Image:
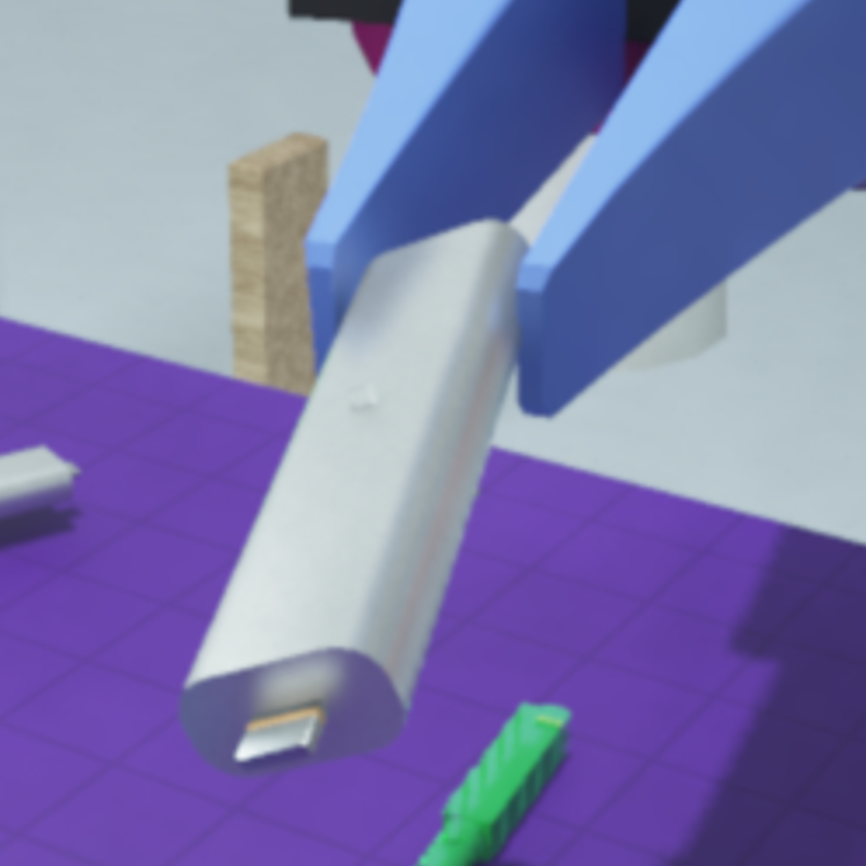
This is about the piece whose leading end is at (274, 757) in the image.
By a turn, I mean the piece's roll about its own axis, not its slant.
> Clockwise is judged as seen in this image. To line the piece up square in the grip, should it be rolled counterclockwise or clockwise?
Clockwise
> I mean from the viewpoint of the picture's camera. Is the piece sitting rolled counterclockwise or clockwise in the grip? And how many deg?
Counterclockwise, 19 deg
